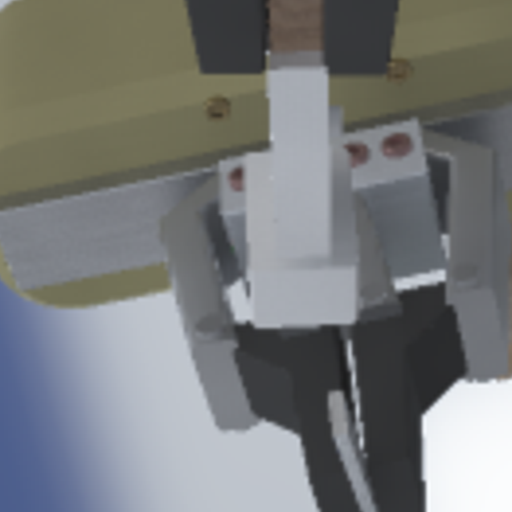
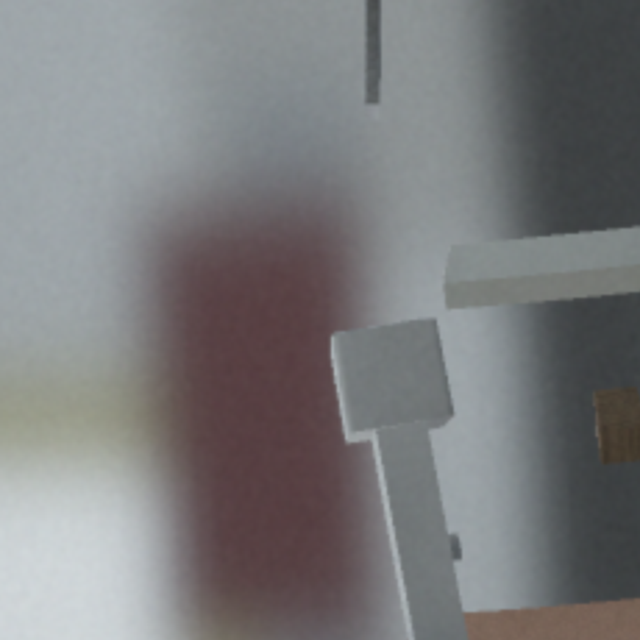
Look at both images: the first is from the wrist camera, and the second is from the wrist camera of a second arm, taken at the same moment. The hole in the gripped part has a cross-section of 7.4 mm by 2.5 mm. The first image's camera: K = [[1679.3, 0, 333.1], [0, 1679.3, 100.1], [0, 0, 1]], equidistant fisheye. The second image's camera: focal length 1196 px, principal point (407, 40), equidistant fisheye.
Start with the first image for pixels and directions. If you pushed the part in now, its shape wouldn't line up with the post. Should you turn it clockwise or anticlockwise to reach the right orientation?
Turn it anticlockwise.

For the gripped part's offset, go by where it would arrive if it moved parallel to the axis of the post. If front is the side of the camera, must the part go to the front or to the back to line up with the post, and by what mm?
To the front, 3 mm.

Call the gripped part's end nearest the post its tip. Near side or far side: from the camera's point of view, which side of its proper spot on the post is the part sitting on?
Far side

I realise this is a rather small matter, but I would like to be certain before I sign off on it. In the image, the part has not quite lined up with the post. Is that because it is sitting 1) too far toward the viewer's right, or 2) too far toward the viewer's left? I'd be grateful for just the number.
1

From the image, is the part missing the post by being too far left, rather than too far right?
No

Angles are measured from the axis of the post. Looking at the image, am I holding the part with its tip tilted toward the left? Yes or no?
Yes

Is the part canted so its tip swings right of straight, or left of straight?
Left
